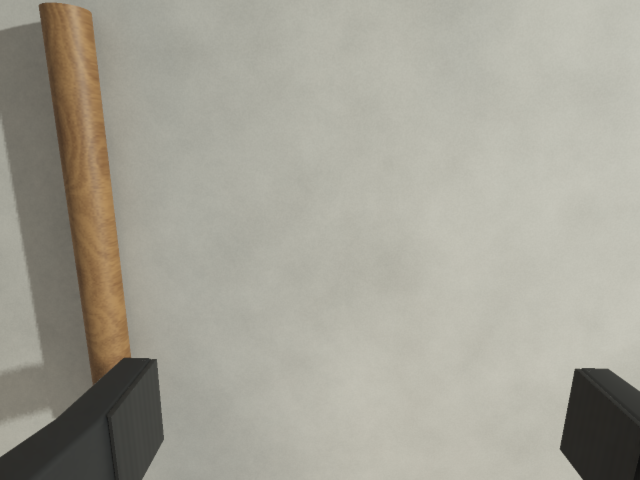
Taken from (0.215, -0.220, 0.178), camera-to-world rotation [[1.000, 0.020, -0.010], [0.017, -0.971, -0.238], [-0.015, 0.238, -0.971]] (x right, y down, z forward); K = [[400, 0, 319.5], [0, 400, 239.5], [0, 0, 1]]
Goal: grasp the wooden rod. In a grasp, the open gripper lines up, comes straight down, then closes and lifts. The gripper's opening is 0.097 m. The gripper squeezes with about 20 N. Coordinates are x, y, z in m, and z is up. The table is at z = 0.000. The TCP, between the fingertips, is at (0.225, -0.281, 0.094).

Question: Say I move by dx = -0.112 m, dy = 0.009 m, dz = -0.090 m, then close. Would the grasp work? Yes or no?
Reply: Yes

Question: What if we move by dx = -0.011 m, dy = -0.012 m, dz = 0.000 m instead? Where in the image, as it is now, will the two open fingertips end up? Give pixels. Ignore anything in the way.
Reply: (119, 439) and (512, 449)

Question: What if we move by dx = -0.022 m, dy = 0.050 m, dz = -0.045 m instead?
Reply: (135, 175) and (439, 180)

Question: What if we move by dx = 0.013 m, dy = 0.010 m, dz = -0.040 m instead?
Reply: (246, 299) and (540, 305)
